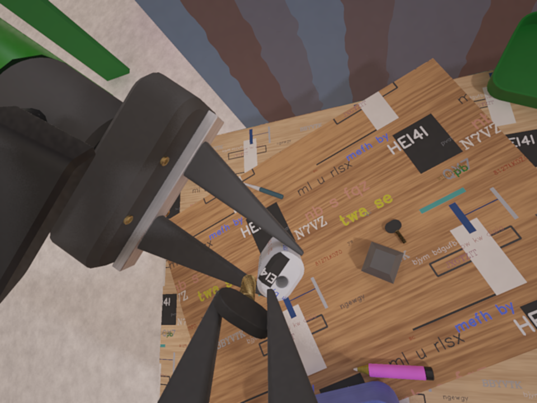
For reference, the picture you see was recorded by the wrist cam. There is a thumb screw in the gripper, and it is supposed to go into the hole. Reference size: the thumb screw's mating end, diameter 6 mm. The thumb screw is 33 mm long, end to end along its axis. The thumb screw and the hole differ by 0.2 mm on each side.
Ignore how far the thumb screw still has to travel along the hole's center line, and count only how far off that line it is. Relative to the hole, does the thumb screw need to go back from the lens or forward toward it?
Back from the lens, 9.6 mm.

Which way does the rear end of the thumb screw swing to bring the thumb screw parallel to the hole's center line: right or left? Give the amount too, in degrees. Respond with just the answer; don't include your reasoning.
0.0°

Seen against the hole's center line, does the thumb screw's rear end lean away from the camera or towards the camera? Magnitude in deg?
0.1° away

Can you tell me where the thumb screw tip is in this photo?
(249, 281)

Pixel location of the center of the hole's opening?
(281, 282)

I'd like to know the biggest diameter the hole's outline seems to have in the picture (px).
13

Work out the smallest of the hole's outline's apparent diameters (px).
12

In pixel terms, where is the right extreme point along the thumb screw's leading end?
(256, 281)

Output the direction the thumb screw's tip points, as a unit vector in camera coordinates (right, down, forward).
[-0.01, -0.11, 0.99]

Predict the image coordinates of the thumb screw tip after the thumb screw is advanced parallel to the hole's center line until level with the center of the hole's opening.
(252, 263)
